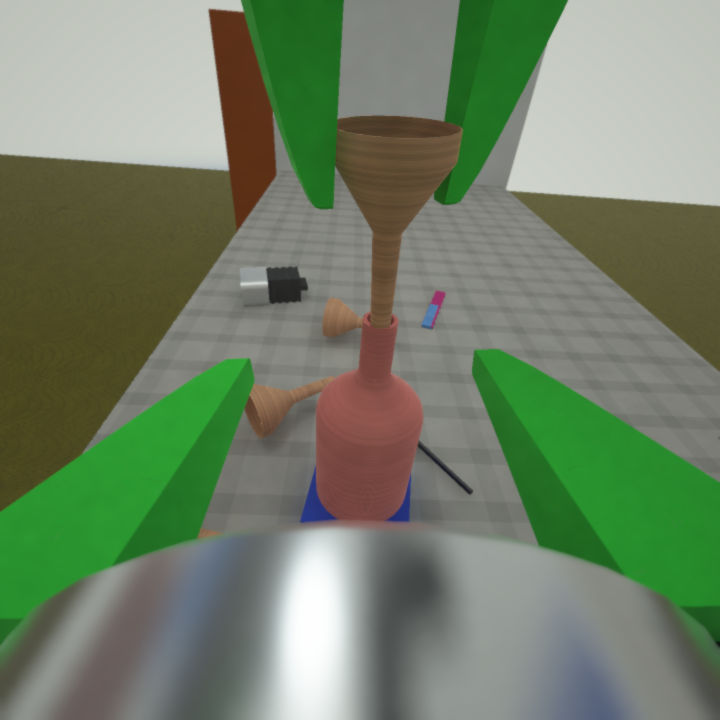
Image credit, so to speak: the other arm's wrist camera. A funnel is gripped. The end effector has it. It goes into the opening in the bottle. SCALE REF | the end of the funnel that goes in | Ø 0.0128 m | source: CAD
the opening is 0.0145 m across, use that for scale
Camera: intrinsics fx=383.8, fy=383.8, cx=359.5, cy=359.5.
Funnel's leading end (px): (380, 323)
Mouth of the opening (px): (380, 318)
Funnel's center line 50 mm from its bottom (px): (387, 224)
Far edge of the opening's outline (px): (381, 312)
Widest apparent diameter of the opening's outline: 27 px
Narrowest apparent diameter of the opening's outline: 14 px
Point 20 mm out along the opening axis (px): (384, 284)
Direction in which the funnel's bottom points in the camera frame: [-0.03, 0.77, 0.64]
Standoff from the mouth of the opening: 2.6 mm
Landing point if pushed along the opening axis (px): (379, 327)
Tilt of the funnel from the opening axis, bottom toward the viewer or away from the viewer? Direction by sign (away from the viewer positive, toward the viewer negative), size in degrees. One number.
2
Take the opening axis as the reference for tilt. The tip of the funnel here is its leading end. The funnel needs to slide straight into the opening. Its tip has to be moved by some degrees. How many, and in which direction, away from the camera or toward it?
2 degrees, toward the camera.
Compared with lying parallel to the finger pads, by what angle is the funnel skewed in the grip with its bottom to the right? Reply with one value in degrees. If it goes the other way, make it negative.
3
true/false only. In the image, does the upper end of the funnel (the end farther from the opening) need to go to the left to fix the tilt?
false
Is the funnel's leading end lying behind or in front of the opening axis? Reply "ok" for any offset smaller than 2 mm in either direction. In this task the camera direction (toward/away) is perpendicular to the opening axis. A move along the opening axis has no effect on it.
In front
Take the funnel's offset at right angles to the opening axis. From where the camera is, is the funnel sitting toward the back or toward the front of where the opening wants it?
front
